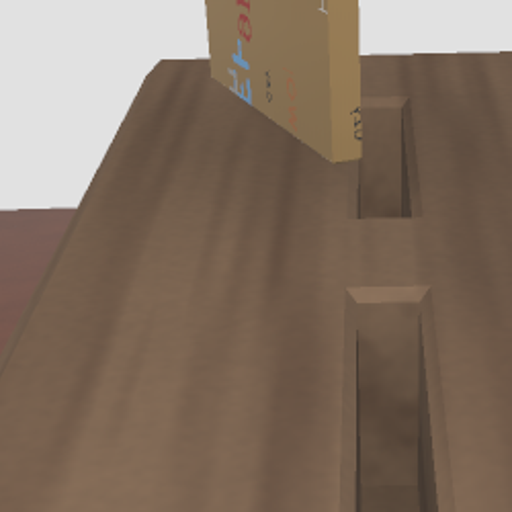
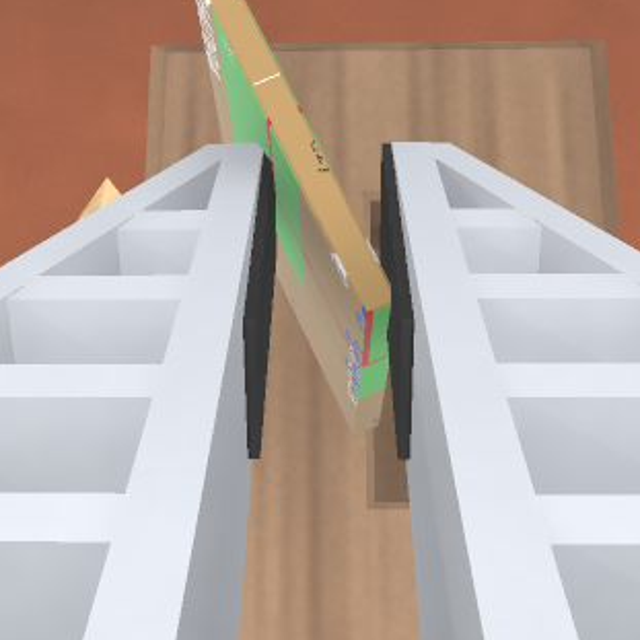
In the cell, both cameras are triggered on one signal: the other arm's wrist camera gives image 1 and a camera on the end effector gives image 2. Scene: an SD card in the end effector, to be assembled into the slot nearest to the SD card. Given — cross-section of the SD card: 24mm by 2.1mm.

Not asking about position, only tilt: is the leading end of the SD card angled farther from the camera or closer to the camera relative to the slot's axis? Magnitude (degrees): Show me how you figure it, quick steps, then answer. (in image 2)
Leading end at [301, 298]
30 mm back along its center line: [290, 140]
If it were straight, that would be at [290, 140]
The difference has a component of 0.0 px farther from the camera
At about 15.68 px/mm, that's 0.0 / 15.68 = 0.0 mm
Its tail end leans asin(0.0 / 30) = 0° that way
=> 0 degrees

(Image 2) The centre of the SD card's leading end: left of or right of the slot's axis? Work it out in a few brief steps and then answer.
Leading end at [301, 298], slot at [394, 342]
Gap along the axis ≈ 1.6 mm
Pushed straight in, it lands at [302, 304]
Its miss has a component of 93.9 px left
Scale that way ≈ 12.31 px/mm
Offset = 93.9 / 12.31 = 7.6 mm
=> left

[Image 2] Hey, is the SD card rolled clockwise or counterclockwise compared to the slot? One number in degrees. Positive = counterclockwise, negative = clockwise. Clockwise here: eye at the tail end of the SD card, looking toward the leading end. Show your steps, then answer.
Across its leading end, its midline runs from [289, 303] to [313, 292]
Matched to the slot, that would run from [288, 298] to [314, 298]
So it's rolled about 25° counterclockwise
=> 25

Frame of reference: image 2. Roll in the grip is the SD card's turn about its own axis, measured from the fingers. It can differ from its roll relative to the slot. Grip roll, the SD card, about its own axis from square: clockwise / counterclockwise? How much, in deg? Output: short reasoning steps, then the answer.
Across its leading end, its midline runs from [289, 303] to [313, 292]
Square in the fingers, that would run from [288, 298] to [314, 298]
So it's rolled about 25° counterclockwise
=> counterclockwise, 25 degrees

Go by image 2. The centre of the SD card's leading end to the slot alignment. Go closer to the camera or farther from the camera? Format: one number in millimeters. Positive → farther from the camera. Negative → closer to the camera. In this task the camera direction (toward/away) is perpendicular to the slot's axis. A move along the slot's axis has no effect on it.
-2.9
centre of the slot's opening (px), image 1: [382, 150]
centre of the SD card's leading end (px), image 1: [279, 115]
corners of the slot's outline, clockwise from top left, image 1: [358, 99], [401, 98], [412, 213], [357, 215]
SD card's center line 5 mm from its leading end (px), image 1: [275, 45]
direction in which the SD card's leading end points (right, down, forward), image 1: [0.03, 0.83, 0.56]
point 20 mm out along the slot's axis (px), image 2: [408, 260]
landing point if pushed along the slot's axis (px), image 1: [280, 138]

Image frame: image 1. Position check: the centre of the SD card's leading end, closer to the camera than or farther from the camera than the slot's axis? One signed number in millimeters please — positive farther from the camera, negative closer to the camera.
3.5

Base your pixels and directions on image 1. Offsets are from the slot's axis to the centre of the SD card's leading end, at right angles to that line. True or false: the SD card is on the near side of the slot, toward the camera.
False
